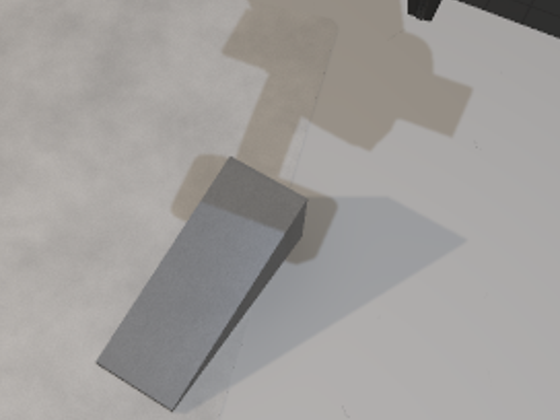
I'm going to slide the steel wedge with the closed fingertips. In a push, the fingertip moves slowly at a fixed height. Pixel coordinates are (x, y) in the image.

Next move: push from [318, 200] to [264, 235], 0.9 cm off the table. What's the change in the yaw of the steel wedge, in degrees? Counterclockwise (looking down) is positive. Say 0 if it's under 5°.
0
